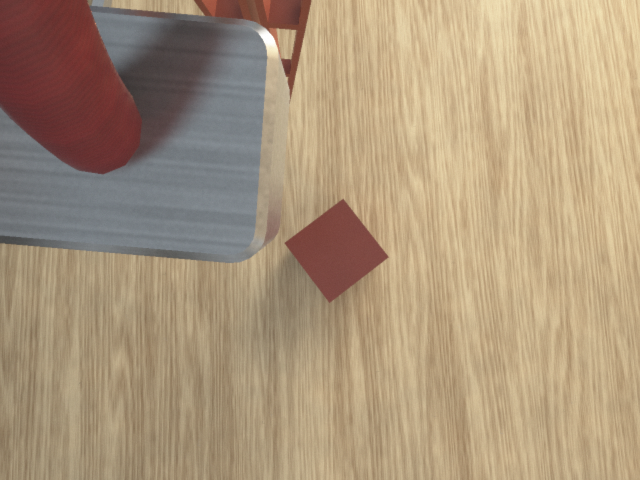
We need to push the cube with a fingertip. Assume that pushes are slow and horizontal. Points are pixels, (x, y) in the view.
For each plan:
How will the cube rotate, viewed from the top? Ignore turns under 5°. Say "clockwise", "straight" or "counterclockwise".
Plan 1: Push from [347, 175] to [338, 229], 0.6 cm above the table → straight
